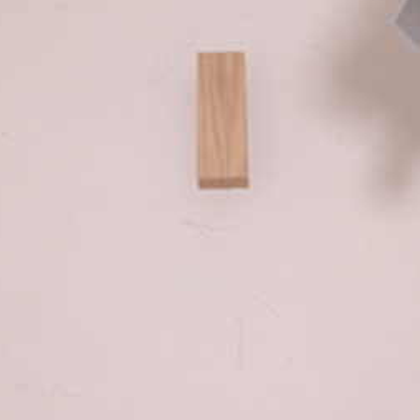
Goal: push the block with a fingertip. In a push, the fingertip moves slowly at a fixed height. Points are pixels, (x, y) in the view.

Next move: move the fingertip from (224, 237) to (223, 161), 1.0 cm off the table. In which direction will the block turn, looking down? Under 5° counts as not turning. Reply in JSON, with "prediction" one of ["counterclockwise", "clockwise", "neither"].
{"prediction": "neither"}
